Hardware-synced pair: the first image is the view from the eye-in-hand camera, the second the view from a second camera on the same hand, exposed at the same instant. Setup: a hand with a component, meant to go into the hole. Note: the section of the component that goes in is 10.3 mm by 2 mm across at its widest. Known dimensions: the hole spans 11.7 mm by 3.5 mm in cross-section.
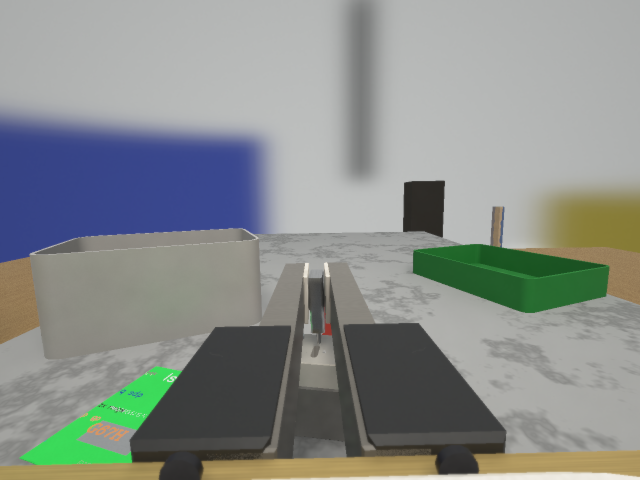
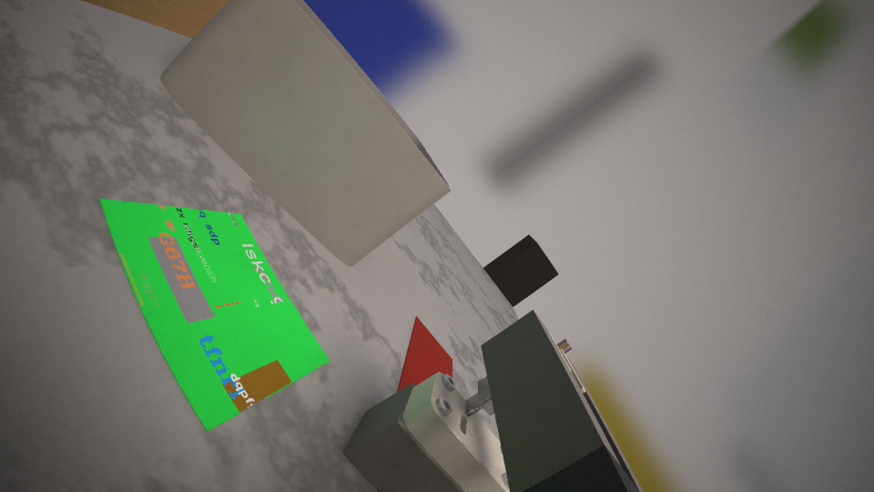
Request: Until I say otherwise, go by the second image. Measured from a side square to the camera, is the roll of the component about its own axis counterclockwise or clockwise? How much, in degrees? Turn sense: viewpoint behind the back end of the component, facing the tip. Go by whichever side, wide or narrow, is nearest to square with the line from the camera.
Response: 29° counterclockwise
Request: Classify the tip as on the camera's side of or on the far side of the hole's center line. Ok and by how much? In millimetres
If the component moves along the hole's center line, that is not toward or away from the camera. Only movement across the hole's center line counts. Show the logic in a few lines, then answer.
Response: The second image: tip at (467, 408), hole at (463, 424)
The first image: tip at (319, 339), hole at (315, 351)
Let g be the gap along the axis, d the offset away from the second image's camera, and s the offset downward in the second image
s ≈ -4.4 mm
In the second image it looks 4.2 mm out along the axis: 0.94 g + 0.33 d + 0.01 s = 4.2
In the first image it looks 2.3 mm across the axis (right is positive): 0.57 d + 0.82 s = 2.3
Solving: g = 0.9 mm, d = 10.4 mm
So: 10.4 mm to the far side
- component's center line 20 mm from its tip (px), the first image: (317, 304)
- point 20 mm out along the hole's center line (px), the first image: (314, 313)
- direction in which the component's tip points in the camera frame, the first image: [0.05, 0.99, 0.16]
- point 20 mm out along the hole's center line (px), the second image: (511, 395)
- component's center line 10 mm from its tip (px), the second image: (488, 394)
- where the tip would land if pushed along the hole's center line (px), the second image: (465, 409)
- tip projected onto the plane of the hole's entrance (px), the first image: (319, 340)
